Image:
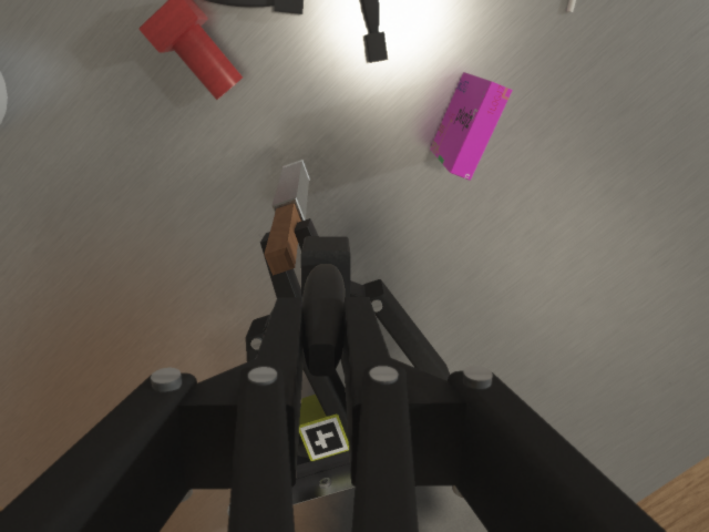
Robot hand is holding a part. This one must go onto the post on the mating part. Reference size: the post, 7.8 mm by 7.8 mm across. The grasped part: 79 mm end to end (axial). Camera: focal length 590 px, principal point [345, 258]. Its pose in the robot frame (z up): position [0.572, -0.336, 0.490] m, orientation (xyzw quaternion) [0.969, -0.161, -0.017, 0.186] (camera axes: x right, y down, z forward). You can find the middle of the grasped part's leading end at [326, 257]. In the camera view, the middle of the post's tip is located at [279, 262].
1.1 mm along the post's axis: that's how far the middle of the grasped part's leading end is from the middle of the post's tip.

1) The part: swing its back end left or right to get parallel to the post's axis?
Right
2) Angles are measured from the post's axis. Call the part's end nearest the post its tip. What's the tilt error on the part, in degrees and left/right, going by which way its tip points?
2° right
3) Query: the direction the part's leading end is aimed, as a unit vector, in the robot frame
[-0.03, -0.12, -0.99]
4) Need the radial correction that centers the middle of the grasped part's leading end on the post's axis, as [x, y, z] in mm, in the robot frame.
[-15.2, 3.1, 0.1]
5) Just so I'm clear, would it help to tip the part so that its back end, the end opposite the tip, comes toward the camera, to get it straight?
No
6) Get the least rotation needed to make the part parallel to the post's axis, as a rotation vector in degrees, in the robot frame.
[7, -1, 0]
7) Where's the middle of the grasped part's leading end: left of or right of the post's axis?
Right
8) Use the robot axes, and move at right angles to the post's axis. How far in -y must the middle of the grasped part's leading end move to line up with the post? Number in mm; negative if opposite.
-3.1
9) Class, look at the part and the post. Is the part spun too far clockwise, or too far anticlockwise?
clockwise
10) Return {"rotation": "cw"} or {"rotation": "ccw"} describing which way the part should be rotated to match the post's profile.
{"rotation": "ccw"}
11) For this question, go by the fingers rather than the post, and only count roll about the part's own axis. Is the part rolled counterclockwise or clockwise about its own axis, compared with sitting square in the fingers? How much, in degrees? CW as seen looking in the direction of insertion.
0°
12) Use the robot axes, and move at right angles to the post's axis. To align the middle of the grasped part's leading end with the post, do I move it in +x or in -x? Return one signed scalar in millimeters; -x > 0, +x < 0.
15.2
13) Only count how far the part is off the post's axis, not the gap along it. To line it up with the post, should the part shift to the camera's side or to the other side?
the other side
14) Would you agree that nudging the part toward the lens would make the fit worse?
Yes
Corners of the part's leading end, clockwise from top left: [304, 236], [349, 236], [348, 279], [304, 279]
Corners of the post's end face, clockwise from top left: [269, 258], [283, 253], [289, 267], [274, 272]
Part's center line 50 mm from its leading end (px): [324, 309]
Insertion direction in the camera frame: [-0.03, -0.36, 0.93]
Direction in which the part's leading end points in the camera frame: [-0.02, -0.25, 0.97]
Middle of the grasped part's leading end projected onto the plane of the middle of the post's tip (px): [326, 256]
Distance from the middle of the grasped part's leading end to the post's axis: 15.5 mm
